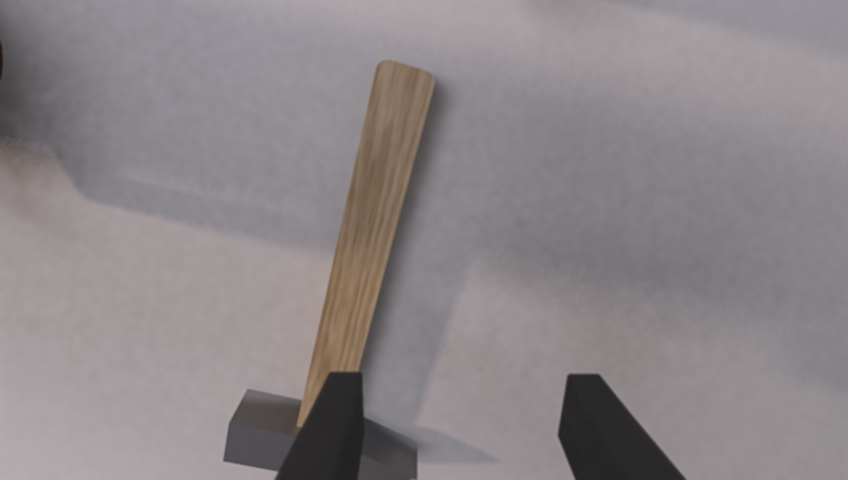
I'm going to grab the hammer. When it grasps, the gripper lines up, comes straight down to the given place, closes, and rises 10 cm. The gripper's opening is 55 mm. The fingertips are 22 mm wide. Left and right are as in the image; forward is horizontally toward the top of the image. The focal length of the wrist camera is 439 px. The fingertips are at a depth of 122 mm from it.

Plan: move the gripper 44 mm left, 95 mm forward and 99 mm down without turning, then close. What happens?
A finger hits the hammer on the way in.

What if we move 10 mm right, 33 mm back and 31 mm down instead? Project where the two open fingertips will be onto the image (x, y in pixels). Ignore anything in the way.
[404, 416] and [552, 417]

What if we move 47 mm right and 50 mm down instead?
[502, 312] and [643, 314]

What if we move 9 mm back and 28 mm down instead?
[374, 369] and [534, 370]
